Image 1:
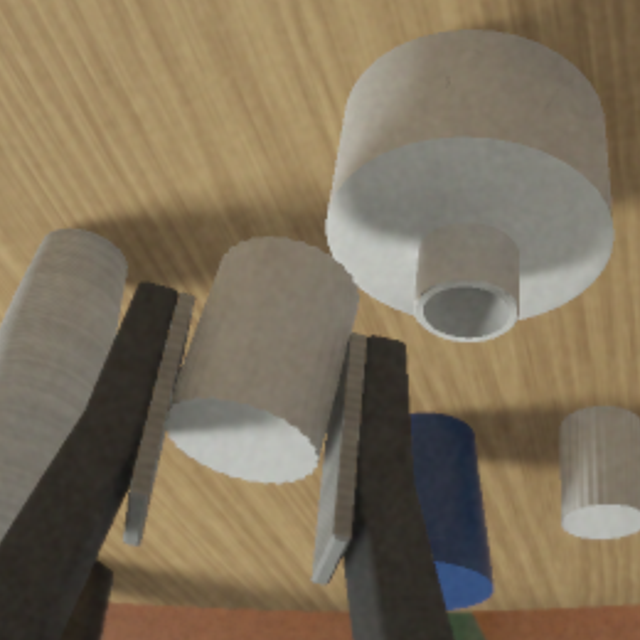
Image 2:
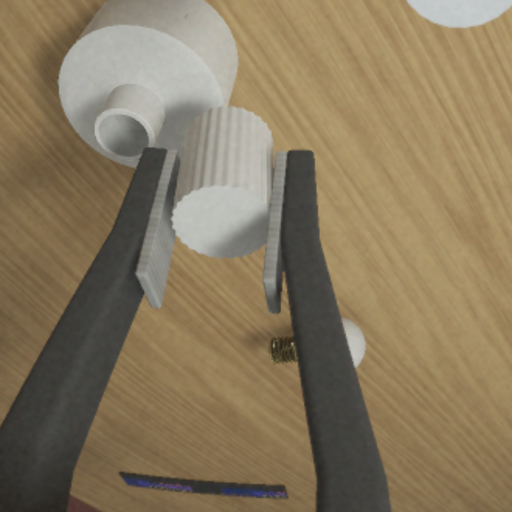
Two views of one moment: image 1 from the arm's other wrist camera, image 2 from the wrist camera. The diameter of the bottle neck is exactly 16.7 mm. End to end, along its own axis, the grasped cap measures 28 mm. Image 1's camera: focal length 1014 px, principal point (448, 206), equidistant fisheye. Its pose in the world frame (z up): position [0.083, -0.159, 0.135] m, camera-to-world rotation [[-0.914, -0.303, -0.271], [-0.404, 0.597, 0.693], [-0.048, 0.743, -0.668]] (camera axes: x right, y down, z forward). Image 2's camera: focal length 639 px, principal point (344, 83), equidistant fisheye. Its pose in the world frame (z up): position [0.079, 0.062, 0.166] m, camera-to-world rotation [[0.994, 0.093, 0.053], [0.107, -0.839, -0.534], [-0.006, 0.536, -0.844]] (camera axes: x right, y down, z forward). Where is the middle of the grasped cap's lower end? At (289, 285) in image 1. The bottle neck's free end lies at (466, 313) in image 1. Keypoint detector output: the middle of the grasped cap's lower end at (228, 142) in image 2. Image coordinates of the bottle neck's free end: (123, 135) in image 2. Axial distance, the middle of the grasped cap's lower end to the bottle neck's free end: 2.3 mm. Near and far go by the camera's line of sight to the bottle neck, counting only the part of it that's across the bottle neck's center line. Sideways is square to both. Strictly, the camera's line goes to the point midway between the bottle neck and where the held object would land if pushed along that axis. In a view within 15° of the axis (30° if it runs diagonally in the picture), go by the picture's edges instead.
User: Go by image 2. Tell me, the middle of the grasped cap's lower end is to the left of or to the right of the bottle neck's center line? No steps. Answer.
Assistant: right

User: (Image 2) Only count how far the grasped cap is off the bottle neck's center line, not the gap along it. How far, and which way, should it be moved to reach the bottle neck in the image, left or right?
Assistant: 25.6 mm left

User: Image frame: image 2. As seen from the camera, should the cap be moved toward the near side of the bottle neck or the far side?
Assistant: far

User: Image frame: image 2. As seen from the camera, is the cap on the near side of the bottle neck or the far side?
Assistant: near

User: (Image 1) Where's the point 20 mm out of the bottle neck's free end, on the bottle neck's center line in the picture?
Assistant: (461, 423)

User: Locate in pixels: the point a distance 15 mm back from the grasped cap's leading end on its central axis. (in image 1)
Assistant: (263, 365)

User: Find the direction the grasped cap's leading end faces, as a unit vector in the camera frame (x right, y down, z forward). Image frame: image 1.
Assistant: [0.15, -0.71, 0.69]

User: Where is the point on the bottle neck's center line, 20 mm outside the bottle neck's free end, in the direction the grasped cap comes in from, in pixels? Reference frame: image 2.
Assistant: (100, 187)

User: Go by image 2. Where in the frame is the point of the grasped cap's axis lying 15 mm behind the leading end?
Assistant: (225, 182)

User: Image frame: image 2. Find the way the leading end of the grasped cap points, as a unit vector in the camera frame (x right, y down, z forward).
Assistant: [-0.10, -0.54, 0.84]

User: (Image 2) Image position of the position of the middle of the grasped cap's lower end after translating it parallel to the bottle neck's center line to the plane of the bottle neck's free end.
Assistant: (230, 137)

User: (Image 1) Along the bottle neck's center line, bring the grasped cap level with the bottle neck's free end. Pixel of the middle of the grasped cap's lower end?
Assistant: (291, 273)
